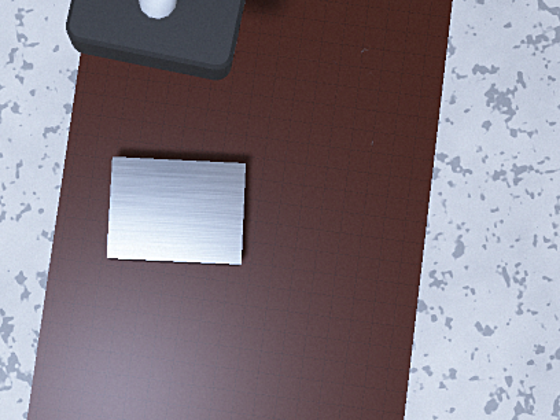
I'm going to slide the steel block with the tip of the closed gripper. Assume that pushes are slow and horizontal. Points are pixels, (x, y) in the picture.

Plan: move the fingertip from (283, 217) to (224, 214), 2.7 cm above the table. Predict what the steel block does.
It slides along with almost no turn.
